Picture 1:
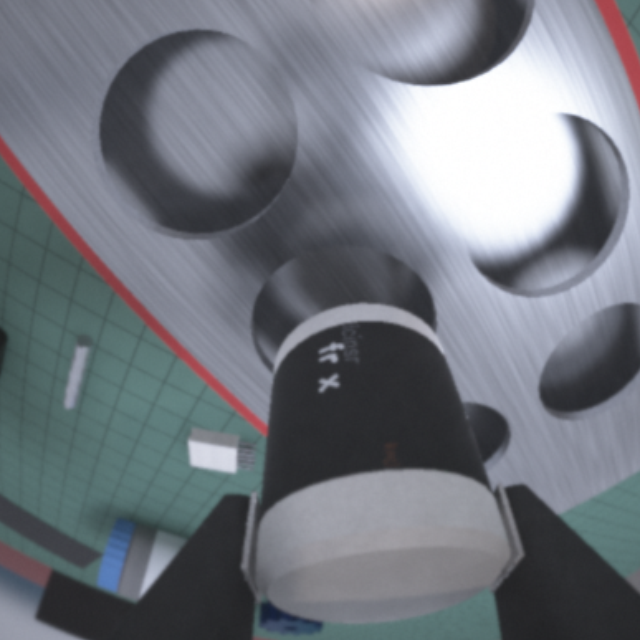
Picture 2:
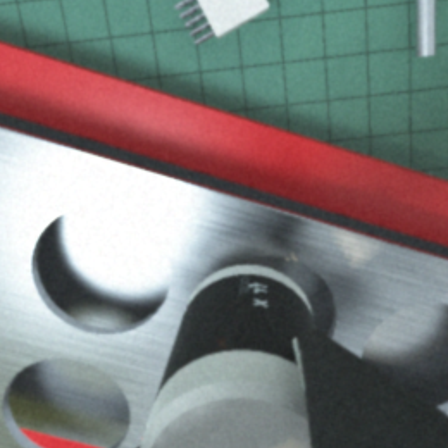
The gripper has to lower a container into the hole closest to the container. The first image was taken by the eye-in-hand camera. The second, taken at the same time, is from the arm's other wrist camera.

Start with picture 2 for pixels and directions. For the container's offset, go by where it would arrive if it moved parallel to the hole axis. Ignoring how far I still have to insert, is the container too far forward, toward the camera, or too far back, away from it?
It's too far forward.

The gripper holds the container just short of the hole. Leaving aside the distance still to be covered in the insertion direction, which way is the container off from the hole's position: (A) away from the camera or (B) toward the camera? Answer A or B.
B

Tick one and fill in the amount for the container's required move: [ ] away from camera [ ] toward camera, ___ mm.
Away from camera, 4 mm

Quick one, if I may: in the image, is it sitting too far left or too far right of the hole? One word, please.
left

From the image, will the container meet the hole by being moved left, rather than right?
No

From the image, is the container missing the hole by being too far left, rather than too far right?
Yes

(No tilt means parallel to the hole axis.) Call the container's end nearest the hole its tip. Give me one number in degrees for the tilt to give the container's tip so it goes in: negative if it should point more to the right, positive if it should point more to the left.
+2.2°

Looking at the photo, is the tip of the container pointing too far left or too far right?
It's pointing too far right.
